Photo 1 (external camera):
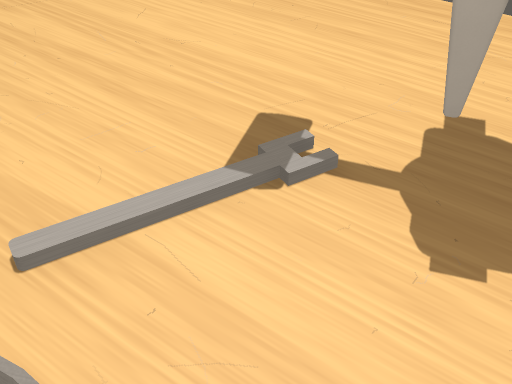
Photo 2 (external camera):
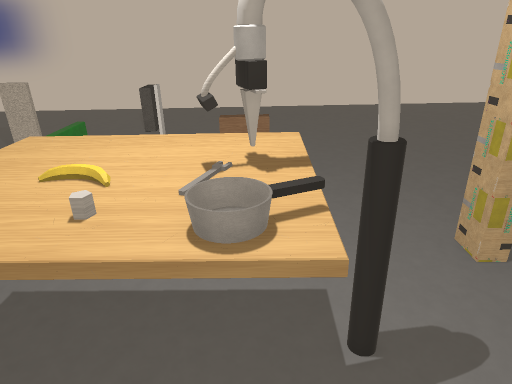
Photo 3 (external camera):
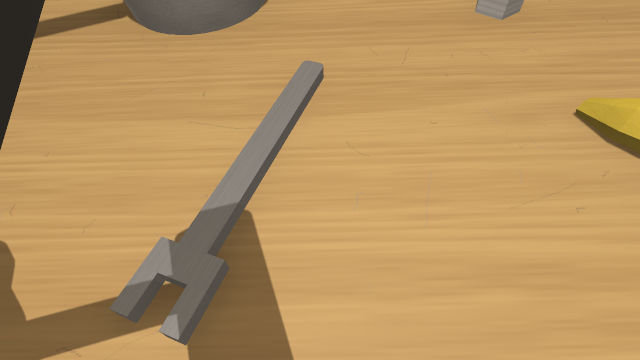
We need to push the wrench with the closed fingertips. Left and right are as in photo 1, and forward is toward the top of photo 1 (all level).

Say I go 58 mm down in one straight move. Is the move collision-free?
No.
